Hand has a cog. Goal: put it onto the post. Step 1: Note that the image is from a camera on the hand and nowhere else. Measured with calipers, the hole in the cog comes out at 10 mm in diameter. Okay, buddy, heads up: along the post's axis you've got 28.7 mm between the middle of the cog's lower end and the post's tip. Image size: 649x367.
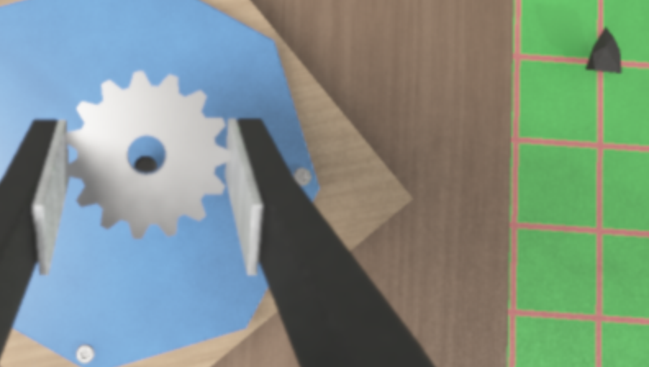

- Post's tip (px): (145, 167)
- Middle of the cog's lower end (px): (146, 153)
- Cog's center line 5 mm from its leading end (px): (146, 154)
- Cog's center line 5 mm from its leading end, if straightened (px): (146, 153)

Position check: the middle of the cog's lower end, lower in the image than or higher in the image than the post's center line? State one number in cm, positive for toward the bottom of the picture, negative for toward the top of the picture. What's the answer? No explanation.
-0.4

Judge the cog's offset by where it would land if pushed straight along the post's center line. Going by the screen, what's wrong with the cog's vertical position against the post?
It's high
